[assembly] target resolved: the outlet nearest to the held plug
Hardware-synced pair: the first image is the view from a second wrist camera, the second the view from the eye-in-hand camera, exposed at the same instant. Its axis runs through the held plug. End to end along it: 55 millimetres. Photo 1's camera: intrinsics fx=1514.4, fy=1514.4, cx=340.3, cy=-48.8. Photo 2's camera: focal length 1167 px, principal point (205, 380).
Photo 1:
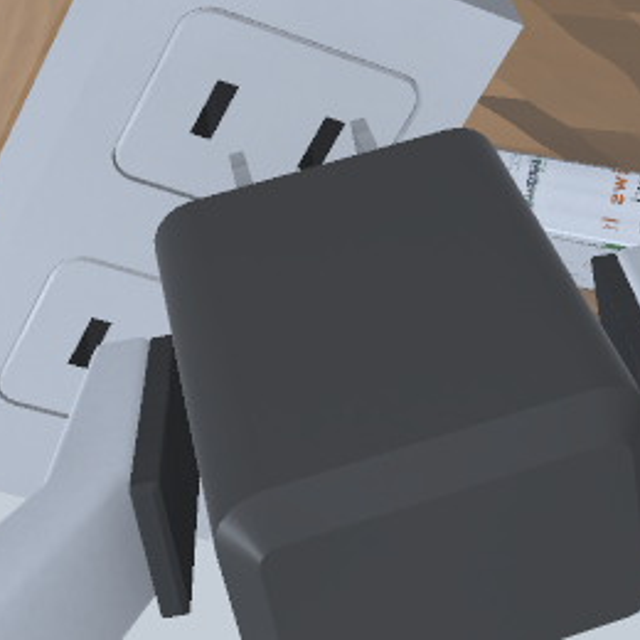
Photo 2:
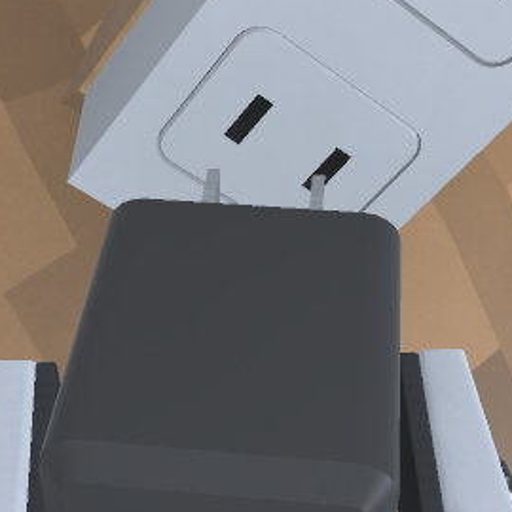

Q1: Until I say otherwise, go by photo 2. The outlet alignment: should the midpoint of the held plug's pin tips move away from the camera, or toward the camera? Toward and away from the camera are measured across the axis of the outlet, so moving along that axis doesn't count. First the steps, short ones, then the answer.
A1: Photo 2: tip at (265, 191), outlet at (287, 146)
Photo 1: tip at (301, 159), outlet at (268, 128)
Let g be the gap along the axis, d the offset away from photo 2's camera, and s the offset to the right in photo 2
s ≈ -2.9 mm
In photo 2 it looks 5.3 mm out along the axis: 0.53 g + 0.85 d + 0.02 s = 5.3
In photo 1 it looks 3.7 mm out along the axis: 0.57 g - 0.82 d + 0.08 s = 3.7
Solving: g = 8.4 mm, d = 1.1 mm
So: Toward
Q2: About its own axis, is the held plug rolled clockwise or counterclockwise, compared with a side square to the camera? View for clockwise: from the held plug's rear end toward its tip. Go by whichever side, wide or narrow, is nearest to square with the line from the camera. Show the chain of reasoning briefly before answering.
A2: Across its tip, its midline runs from (208, 187) to (323, 195)
Square to the camera, that would run from (208, 183) to (323, 199)
So it's rolled about 5° counterclockwise
So: Counterclockwise
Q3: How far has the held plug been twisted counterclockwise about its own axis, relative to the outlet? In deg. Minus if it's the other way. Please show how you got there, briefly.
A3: Across its tip, its midline runs from (208, 187) to (323, 195)
Matched to the outlet, that would run from (219, 160) to (310, 221)
So it's rolled about 36° counterclockwise
So: 36
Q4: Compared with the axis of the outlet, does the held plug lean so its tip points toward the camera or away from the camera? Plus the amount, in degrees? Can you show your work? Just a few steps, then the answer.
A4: If it were straight, the held plug would be seen about 34° from end-on
It's seen about 36° from end-on
Its rear end leans 36 - 34 = 2° away from the camera, so its tip points toward the camera
So: Toward, 2°
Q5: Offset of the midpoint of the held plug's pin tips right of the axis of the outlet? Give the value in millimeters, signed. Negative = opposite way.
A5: -2.9
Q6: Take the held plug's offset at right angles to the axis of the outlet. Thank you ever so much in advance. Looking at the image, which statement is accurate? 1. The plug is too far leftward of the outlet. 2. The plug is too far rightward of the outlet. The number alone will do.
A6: 1
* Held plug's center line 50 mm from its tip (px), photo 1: (441, 526)
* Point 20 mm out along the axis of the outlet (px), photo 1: (289, 246)
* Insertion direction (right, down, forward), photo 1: [-0.14, -0.47, 0.87]
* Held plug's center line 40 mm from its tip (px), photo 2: (231, 430)
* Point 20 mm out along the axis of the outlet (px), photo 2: (291, 239)
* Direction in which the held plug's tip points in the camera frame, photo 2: [0.12, -0.71, 0.70]
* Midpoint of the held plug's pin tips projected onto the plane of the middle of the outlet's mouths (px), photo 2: (265, 154)
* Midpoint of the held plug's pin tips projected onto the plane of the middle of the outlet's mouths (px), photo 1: (292, 113)
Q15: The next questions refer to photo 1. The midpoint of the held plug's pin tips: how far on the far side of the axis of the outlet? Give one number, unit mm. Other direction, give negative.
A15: -1.3
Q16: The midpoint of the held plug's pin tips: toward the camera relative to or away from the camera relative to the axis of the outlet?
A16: Toward
